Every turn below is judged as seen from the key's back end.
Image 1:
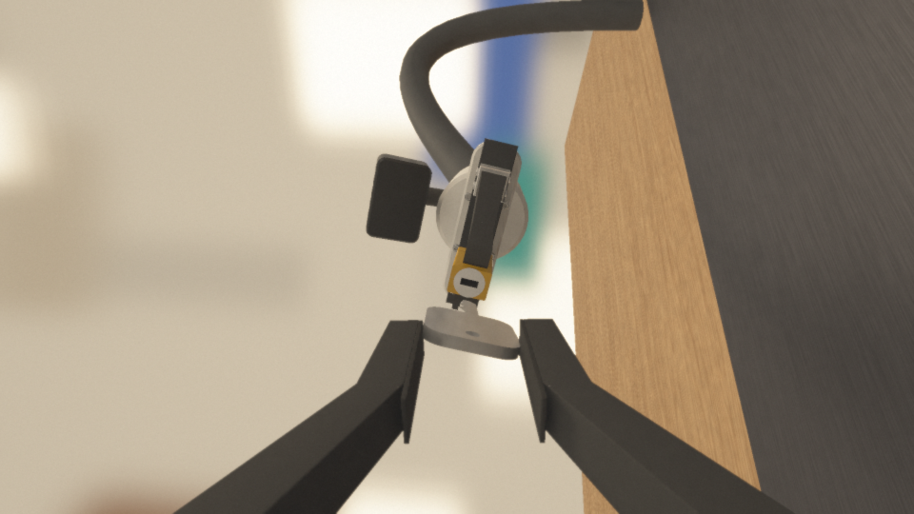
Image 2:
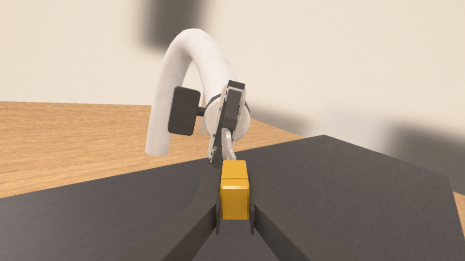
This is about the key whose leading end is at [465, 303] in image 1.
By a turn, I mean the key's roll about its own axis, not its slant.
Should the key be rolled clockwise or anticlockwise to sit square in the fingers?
anticlockwise
